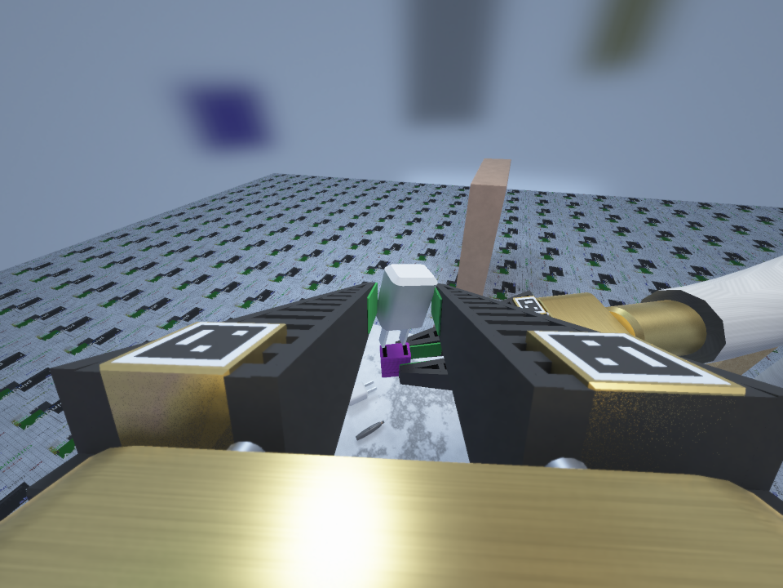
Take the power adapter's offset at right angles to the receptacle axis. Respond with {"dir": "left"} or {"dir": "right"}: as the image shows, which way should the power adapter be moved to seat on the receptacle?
{"dir": "right"}
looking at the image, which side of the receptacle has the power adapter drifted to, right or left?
left
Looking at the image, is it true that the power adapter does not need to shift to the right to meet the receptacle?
No
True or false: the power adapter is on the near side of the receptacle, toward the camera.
True
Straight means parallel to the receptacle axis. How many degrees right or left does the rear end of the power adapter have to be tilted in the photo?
12° left.
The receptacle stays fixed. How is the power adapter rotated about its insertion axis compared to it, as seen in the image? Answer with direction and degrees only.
counterclockwise 13 degrees
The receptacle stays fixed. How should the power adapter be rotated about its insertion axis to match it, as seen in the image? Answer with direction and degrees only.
clockwise 13 degrees
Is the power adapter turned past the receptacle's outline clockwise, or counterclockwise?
counterclockwise
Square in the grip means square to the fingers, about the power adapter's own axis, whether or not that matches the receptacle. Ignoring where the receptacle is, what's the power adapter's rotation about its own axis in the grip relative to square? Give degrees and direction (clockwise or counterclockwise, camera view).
23° counterclockwise
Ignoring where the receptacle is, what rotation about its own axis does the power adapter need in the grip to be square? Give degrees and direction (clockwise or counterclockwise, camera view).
23° clockwise
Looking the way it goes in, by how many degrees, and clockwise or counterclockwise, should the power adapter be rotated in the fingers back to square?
It should be rotated 23° clockwise back to square.
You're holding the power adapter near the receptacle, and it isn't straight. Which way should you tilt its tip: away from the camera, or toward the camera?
away
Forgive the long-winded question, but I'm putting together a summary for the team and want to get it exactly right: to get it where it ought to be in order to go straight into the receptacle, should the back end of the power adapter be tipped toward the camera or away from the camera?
Toward
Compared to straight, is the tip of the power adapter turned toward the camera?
Yes
